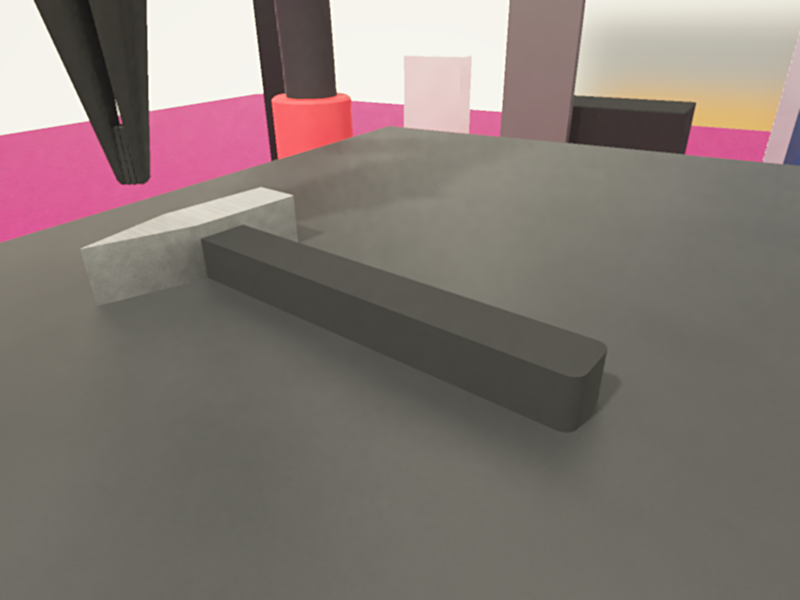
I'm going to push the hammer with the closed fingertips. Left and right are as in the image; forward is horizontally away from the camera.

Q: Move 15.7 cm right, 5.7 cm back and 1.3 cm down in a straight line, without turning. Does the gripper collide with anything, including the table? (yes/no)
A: no
